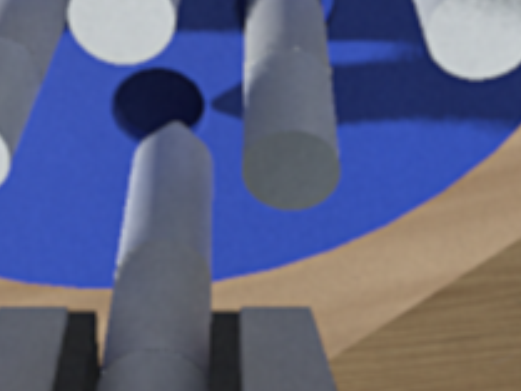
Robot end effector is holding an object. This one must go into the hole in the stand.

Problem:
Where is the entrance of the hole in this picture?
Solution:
x=159, y=108
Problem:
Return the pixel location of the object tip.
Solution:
x=176, y=130
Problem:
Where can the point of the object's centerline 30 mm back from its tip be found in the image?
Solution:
x=160, y=314
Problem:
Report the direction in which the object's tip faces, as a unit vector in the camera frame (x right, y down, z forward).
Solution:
[0.00, -0.32, 0.95]
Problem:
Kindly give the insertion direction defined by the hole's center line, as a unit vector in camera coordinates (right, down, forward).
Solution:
[0.04, -0.42, 0.91]
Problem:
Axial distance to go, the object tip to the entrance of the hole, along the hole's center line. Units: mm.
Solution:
5 mm
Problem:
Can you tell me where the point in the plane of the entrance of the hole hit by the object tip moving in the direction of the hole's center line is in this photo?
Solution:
x=180, y=104
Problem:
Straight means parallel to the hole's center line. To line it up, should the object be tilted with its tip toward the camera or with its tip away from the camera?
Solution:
Tilt it 6° with its tip toward the camera.
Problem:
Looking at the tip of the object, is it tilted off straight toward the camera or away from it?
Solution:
Away
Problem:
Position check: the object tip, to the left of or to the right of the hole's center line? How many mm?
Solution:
Right, 2 mm
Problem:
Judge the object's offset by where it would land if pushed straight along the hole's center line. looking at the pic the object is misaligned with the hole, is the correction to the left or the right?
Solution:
to the left
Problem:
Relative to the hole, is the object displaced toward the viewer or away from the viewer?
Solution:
Toward the viewer
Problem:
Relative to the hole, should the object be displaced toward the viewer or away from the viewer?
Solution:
Away from the viewer
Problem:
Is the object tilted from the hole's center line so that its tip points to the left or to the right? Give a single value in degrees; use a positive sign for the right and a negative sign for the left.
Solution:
-1
